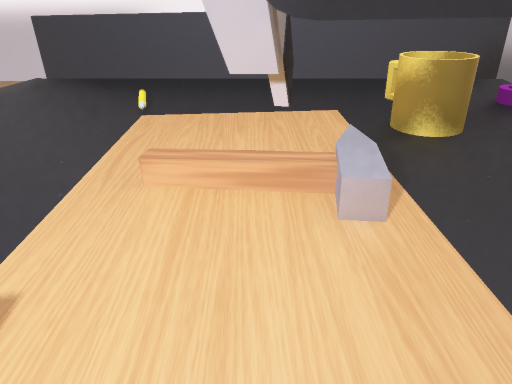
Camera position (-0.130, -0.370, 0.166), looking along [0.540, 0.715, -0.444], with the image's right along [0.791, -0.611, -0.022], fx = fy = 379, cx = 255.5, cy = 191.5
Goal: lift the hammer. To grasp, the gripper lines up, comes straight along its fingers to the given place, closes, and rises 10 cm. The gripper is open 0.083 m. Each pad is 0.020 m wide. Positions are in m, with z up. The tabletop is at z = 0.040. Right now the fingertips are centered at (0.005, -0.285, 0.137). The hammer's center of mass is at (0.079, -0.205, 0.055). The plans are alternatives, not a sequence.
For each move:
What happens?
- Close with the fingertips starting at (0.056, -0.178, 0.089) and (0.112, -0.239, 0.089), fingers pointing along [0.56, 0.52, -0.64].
The fingers miss it, and close on air.
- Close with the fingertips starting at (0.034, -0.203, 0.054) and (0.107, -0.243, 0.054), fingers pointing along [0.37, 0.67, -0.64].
It's held firmly, and lifts cleanly.
